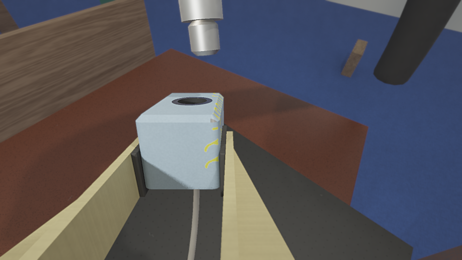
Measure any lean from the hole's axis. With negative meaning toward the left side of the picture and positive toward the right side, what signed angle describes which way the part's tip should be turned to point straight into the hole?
-5°
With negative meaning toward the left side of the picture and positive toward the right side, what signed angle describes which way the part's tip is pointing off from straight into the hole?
+5°
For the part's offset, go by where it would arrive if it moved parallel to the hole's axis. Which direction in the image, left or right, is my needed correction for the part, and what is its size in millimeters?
Left, 7.5 mm
